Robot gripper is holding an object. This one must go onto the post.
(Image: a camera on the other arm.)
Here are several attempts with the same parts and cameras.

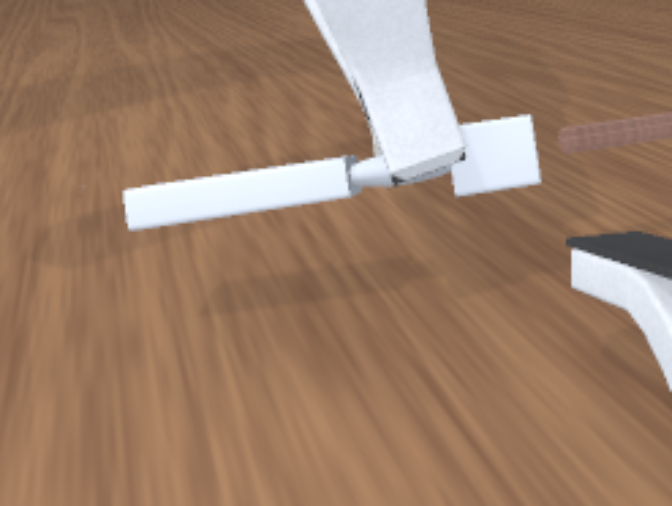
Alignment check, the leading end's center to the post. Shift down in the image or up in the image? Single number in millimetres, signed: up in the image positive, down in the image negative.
1
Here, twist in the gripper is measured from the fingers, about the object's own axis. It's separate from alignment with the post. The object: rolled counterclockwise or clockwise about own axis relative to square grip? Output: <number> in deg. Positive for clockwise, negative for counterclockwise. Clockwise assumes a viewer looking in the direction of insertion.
6
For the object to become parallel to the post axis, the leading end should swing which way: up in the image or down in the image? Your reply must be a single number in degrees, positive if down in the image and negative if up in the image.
0
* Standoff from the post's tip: 6 mm

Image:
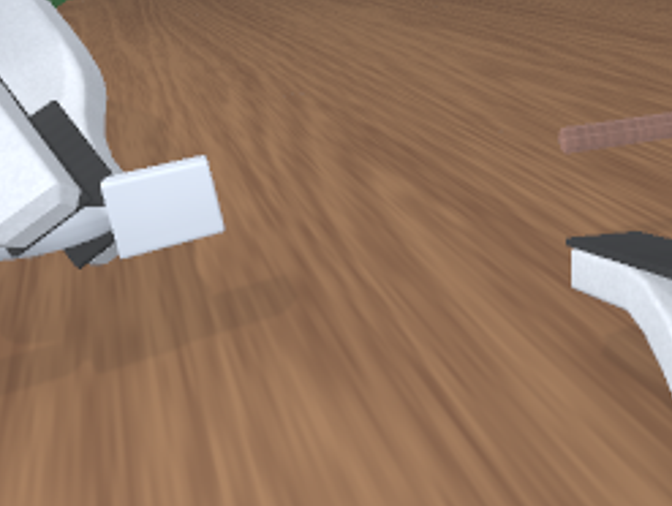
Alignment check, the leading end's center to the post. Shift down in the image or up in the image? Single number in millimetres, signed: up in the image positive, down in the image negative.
0
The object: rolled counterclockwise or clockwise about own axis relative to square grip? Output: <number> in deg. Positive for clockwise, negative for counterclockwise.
25
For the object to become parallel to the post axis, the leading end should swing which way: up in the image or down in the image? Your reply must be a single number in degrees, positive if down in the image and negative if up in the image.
6
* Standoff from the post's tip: 66 mm

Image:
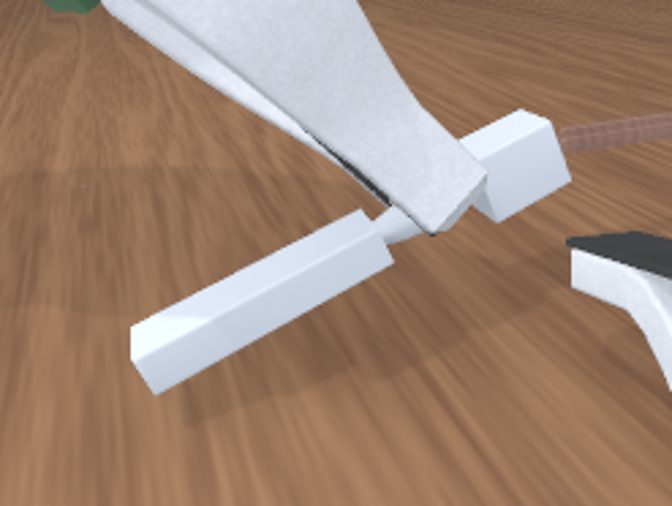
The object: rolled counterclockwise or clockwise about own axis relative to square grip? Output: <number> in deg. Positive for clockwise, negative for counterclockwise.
16
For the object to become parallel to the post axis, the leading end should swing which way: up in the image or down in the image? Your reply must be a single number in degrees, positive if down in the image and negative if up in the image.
19
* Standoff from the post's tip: 4 mm

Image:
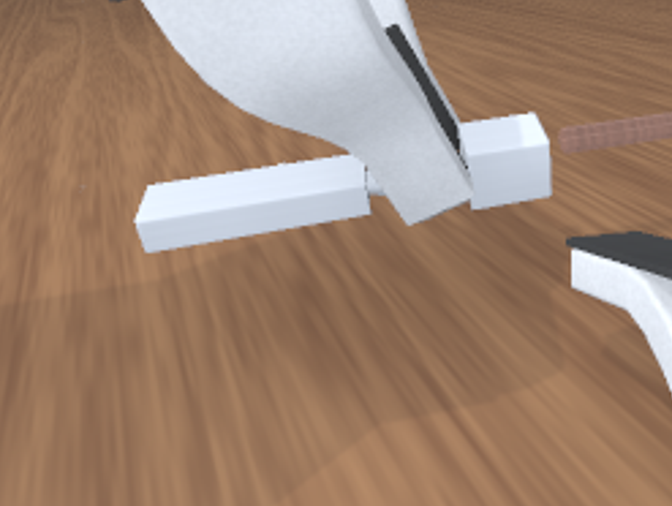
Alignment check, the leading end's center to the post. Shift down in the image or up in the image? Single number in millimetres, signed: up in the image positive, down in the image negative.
2
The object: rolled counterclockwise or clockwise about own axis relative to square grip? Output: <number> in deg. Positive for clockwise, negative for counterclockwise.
-3
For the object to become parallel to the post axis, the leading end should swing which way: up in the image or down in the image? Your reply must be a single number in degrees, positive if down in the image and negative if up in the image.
1
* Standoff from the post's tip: 3 mm

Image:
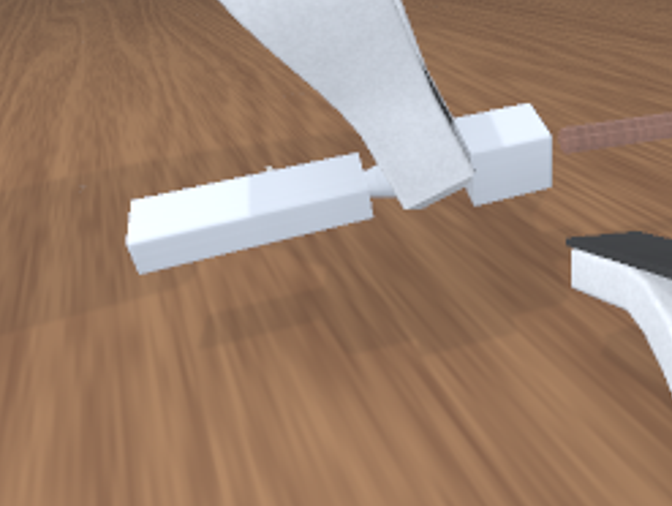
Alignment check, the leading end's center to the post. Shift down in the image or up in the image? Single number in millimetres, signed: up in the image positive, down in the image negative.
0
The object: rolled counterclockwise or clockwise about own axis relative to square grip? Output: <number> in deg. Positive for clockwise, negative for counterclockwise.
18
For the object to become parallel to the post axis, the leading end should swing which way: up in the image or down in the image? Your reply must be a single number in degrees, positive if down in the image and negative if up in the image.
4
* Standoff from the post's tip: 4 mm

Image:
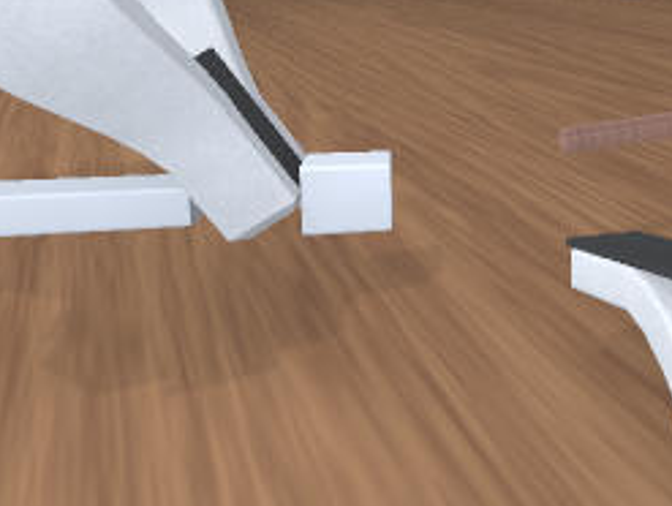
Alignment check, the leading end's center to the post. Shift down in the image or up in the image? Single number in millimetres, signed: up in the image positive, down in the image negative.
5
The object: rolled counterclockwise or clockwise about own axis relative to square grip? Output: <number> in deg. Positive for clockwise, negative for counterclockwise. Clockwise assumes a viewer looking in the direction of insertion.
-6
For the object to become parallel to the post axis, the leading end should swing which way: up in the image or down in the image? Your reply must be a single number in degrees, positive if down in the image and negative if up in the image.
-6
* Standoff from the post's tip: 35 mm

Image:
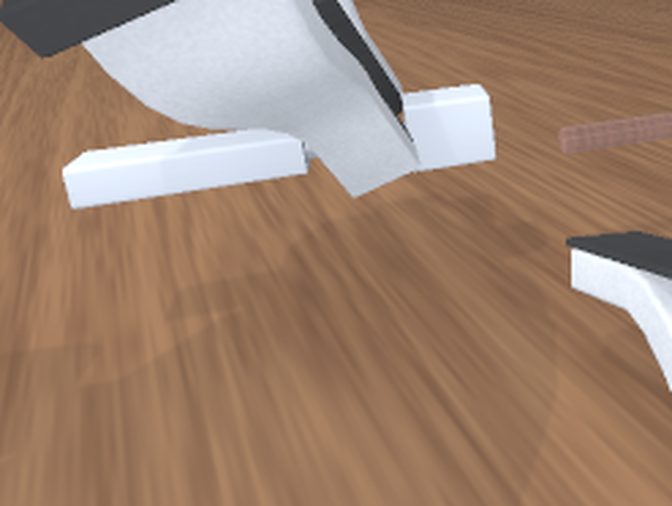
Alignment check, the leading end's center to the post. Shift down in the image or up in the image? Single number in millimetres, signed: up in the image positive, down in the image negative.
-6
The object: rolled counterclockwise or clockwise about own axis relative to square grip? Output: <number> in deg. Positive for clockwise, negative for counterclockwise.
-28
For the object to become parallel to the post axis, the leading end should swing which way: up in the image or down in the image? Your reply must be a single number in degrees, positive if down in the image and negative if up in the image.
1
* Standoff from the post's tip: 14 mm

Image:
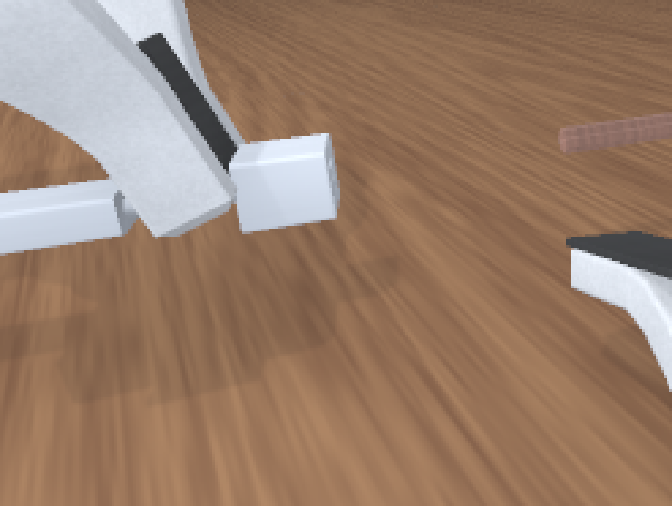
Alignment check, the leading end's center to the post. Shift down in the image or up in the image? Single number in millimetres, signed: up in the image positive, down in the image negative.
0
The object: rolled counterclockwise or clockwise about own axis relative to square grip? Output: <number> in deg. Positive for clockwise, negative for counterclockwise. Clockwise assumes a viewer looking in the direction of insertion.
0
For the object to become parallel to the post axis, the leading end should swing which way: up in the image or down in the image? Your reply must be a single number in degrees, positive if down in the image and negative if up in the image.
0
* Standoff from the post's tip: 45 mm
